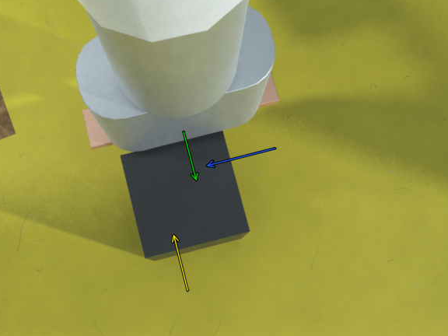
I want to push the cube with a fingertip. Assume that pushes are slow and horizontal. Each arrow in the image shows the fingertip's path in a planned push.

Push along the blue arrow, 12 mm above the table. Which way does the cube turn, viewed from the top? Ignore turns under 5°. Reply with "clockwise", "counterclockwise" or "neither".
counterclockwise
